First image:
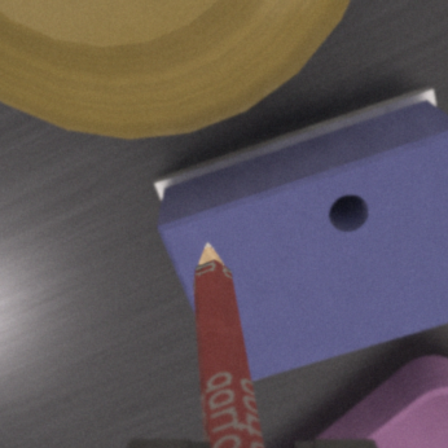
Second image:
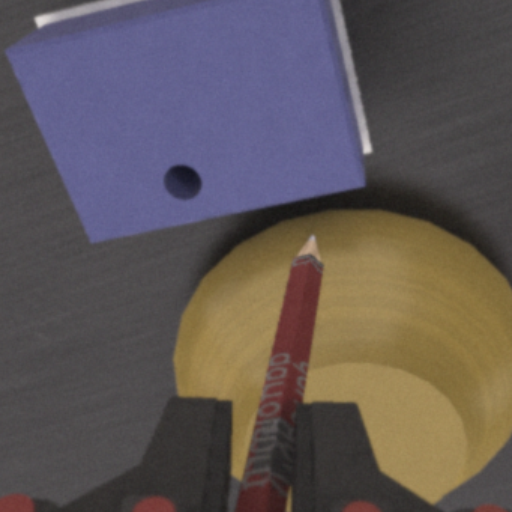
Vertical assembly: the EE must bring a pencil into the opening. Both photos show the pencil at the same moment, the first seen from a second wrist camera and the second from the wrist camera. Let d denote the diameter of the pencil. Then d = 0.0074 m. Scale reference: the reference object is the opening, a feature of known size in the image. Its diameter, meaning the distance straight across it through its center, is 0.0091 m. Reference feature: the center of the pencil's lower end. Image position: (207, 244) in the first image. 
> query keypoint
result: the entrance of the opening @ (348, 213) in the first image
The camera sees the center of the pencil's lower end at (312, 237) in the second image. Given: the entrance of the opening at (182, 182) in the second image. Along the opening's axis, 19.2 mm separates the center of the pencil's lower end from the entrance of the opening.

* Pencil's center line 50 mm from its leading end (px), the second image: (286, 376)
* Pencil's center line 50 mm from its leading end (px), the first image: (227, 401)
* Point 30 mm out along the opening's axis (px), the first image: (378, 273)
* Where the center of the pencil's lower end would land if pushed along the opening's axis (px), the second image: (315, 200)
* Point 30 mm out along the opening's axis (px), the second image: (156, 241)
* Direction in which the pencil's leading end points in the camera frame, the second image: [0.05, -0.51, 0.86]
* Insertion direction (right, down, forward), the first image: [-0.05, -0.50, 0.86]
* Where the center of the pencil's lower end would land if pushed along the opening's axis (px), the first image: (208, 209)

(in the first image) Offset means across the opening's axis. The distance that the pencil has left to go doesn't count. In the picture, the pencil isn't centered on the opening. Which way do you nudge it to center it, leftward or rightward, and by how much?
Rightward, 30.4 mm

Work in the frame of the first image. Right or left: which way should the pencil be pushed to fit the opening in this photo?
It should be pushed to the right.
